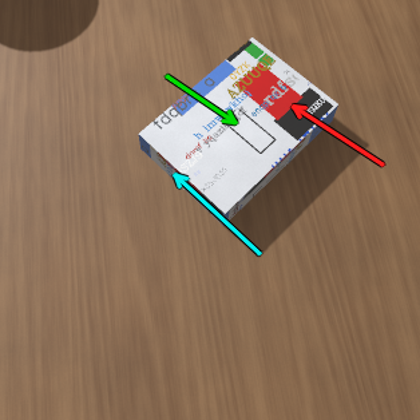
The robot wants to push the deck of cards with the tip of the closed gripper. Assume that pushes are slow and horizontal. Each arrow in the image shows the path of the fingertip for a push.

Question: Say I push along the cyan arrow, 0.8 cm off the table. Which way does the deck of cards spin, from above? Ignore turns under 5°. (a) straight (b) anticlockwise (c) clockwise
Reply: c
